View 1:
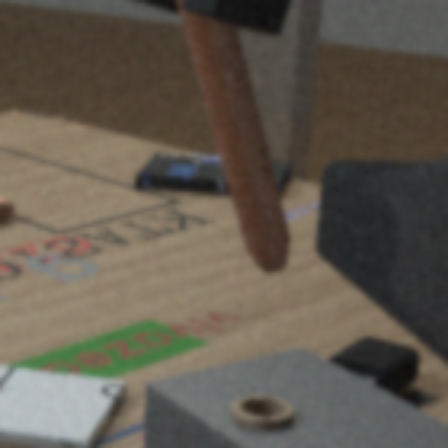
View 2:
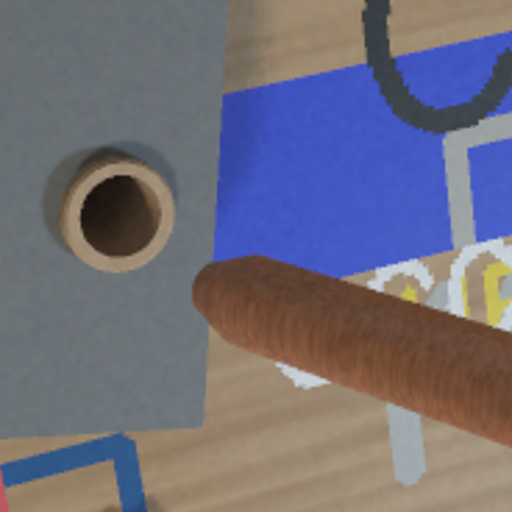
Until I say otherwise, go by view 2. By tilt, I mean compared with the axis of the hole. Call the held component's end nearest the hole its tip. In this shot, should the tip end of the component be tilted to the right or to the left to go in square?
It should be tilted to the right.
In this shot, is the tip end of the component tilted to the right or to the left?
It's tilted to the left.
